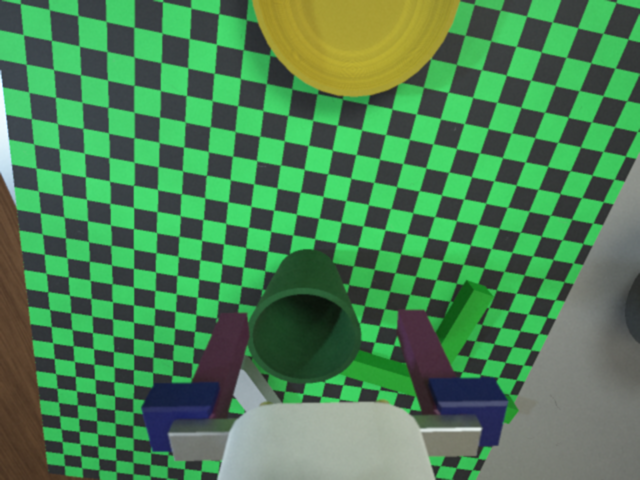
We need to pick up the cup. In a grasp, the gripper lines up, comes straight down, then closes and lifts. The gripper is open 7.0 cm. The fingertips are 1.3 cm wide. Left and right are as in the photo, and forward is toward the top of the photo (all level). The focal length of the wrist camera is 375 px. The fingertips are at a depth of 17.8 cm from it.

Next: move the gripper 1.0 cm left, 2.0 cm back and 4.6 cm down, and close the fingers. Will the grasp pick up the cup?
Yes

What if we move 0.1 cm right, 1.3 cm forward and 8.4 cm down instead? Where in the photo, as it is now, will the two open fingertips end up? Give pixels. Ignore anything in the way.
(270, 233) and (375, 231)

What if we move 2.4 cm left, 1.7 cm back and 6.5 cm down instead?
(231, 287) and (339, 285)

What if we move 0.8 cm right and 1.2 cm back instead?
(267, 344) and (411, 341)

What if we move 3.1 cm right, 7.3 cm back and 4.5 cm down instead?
(314, 376) and (421, 375)

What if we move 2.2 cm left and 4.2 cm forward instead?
(190, 241) and (353, 238)

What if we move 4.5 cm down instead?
(262, 278) and (381, 276)

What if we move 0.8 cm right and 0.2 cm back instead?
(266, 326) and (413, 323)

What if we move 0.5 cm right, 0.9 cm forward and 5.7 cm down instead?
(272, 256) and (387, 254)
